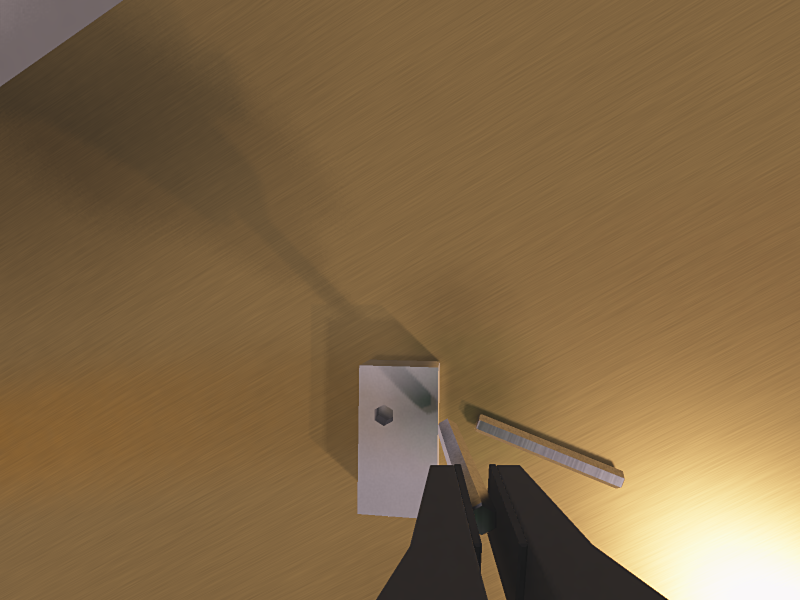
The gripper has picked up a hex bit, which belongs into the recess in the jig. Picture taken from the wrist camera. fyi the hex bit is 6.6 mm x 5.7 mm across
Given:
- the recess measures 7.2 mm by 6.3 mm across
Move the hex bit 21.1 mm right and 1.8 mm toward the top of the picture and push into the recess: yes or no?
No. That move goes the wrong way. Swing the hex bit's rear end 7 degrees left and 4 degrees toward the top of the picture, pivoting on its tip. Move the hex bit 21.1 mm left and 1.8 mm toward the top of the picture. Then slide it straight in.
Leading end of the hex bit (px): [447, 428]
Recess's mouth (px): [383, 415]
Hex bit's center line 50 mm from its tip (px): [479, 514]
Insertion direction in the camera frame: [0.13, 0.03, 0.99]
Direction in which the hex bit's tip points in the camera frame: [0.00, -0.03, 1.00]
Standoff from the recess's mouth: 6.9 mm
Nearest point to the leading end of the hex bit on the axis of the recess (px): [380, 420]
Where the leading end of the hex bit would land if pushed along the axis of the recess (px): [447, 422]
